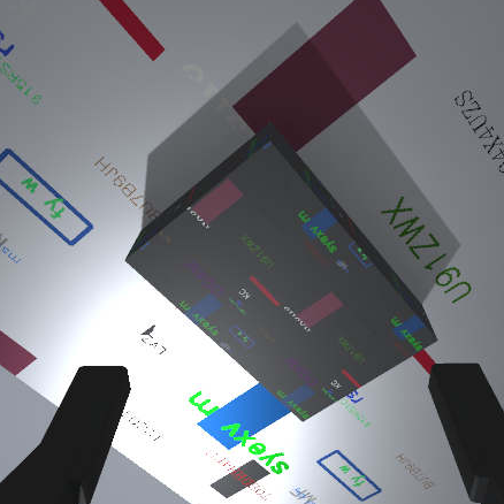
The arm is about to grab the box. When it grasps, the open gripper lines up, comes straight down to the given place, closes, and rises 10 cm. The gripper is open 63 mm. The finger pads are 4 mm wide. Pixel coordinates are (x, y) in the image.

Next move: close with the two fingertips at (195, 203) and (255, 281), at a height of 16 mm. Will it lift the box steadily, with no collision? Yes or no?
No
